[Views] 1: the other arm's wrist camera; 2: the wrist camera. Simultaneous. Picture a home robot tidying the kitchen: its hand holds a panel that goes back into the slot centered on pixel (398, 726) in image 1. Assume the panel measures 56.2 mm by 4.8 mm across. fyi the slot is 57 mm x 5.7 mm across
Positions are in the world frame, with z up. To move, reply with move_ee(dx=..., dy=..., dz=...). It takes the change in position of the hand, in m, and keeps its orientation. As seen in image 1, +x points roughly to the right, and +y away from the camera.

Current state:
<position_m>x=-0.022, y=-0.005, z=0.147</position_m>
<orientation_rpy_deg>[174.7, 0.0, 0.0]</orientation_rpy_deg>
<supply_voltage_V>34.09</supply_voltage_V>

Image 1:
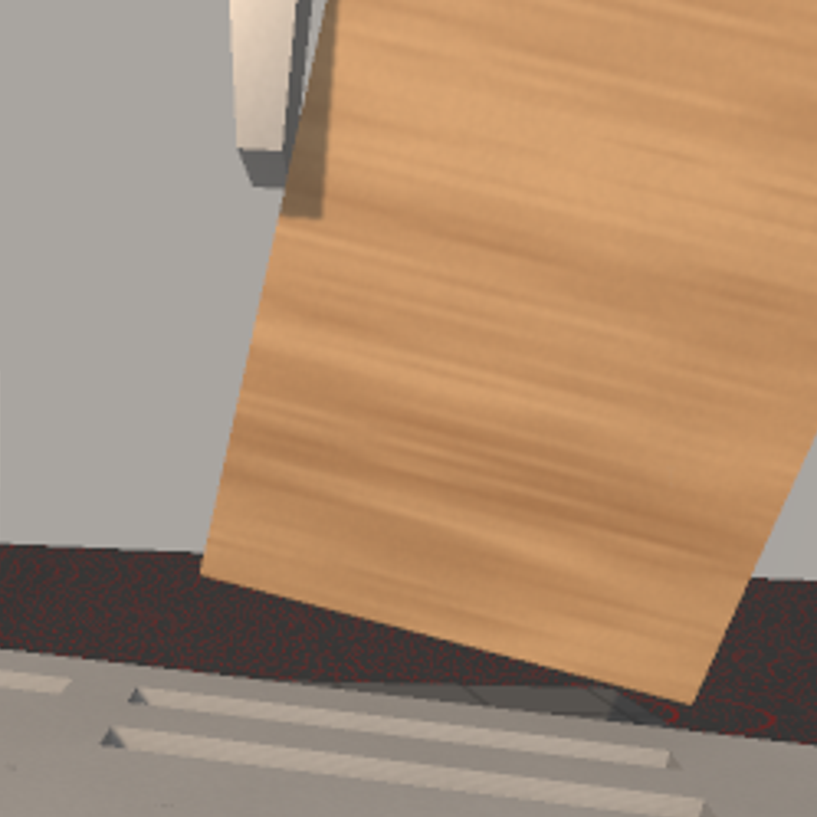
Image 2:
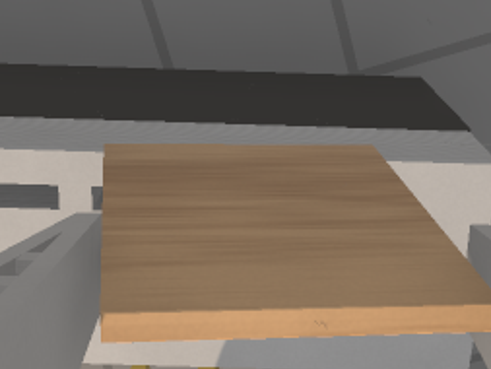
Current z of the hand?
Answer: 0.147 m
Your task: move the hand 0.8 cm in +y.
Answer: move_ee(dx=0.000, dy=0.008, dz=0.000)
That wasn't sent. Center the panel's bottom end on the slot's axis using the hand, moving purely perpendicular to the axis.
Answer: move_ee(dx=-0.004, dy=-0.013, dz=0.000)
